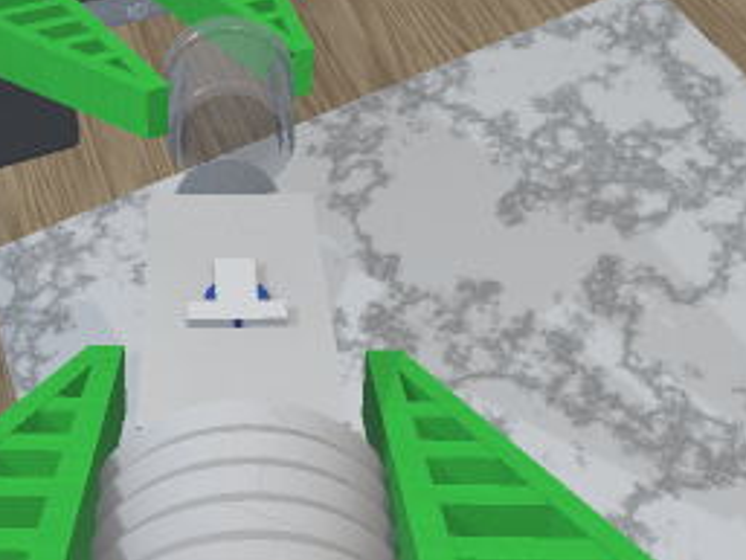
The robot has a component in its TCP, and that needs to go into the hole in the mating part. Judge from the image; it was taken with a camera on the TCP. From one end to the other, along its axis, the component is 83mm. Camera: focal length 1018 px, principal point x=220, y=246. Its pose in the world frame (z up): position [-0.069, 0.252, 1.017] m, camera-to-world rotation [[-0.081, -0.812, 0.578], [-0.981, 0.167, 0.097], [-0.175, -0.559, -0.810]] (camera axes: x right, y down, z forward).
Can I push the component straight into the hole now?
Not yet. Shift the component 1.4 mm right and 4.6 mm to the near side. Then slide it straight in.
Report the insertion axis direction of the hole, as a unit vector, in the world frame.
[0.95, 0.00, -0.31]
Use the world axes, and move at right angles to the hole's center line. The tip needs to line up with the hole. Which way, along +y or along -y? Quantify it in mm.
-y, 2.0 mm
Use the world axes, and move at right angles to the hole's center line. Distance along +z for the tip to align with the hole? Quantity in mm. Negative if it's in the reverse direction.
4.2
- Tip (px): x=226, y=201
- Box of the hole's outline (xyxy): [179, 94, 283, 183]
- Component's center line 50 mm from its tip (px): x=237, y=423
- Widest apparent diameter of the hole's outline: 104 px
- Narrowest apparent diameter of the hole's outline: 90 px
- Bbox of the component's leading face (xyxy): [176, 159, 276, 242]
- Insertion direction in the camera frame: [-0.02, -0.60, 0.80]
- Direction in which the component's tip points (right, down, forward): [-0.02, -0.60, 0.80]
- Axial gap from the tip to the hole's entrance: 12.0 mm
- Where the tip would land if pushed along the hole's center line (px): x=224, y=163
